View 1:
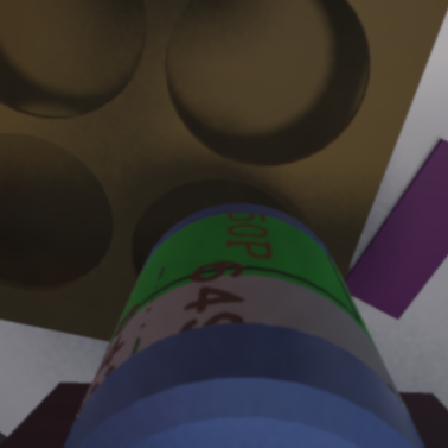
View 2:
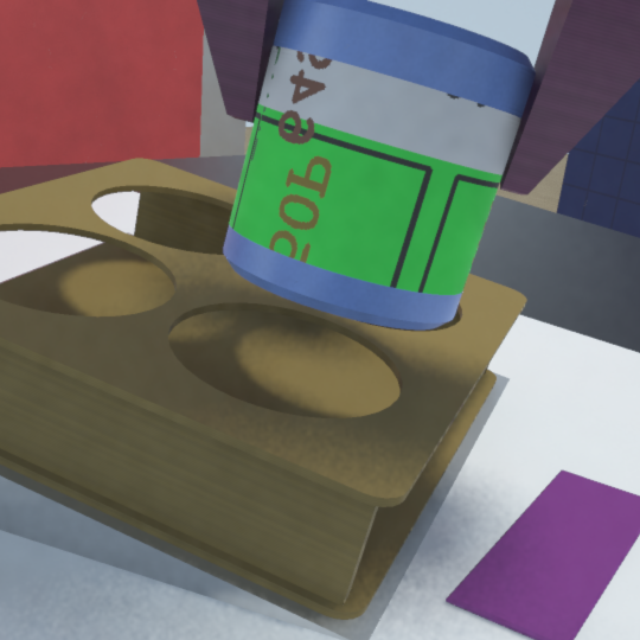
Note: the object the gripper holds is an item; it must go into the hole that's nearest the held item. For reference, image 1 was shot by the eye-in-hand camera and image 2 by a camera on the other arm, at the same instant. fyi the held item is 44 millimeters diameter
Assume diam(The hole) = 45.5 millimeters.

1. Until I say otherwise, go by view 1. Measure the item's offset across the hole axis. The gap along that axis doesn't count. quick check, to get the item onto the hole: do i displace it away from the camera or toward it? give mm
away from the camera, 2.2 mm

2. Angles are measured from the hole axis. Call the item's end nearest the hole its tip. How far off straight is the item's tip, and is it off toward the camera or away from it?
10°, away from the camera

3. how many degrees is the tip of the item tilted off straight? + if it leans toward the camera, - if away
-10°

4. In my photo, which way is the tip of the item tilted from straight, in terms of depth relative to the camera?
Away from the camera

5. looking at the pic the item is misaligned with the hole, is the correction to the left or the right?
to the left

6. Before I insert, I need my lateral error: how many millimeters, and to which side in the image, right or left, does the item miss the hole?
5.7 mm, right

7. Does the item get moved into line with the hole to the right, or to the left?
left
